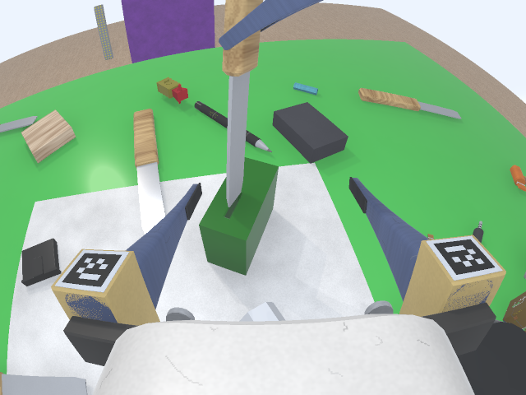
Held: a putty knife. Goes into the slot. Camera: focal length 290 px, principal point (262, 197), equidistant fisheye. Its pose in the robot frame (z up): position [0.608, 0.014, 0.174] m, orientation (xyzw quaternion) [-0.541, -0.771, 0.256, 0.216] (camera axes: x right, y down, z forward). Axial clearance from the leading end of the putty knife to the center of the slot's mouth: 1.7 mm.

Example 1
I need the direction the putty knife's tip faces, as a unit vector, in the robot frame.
[0.22, 0.04, -0.98]

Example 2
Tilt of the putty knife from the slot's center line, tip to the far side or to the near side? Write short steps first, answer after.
If it were straight, the putty knife would be seen about 39° from end-on
It's seen about 51° from end-on
Its tail end leans 51 - 39 = 12° to the far side, so its tip points to the near side
So: Near side

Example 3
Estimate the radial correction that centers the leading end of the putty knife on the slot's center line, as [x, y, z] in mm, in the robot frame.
[1.8, 0.1, 0.0]

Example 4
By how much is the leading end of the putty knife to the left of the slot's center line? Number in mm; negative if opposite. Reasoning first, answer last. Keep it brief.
Tip at (234, 199), slot at (233, 203)
Gap along the axis ≈ 1.7 mm
Pushed straight in, it lands at (234, 201)
Its miss has a component of 1.2 px right
Scale that way ≈ 1.77 px/mm
Offset = 1.2 / 1.77 = 0.7 mm
So: -0.7

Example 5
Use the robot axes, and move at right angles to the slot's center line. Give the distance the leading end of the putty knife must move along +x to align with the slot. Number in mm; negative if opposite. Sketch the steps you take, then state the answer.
Move right ≈ -0.7 mm, along [-0.41, 0.91, 0.00]
Move to the far side ≈ -1.7 mm, along [-0.91, -0.41, 0.00]
x: -0.7 × -0.41 + -1.7 × -0.91 = 1.8 mm
So: 1.8

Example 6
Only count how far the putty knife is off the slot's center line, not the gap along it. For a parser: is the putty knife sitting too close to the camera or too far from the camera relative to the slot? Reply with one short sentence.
It is too far from the camera.

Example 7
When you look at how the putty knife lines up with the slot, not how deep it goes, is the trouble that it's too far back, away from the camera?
Yes

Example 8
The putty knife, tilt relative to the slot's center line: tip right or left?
Left

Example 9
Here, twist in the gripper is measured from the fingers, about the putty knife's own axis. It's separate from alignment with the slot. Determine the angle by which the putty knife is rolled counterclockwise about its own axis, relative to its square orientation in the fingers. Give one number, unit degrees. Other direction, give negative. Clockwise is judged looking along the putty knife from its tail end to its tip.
0
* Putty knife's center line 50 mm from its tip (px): (238, 115)
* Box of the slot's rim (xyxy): [224, 190, 242, 217]
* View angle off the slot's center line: 38°
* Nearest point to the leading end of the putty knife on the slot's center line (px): (233, 201)
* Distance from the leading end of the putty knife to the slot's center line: 1.8 mm
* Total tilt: 13°
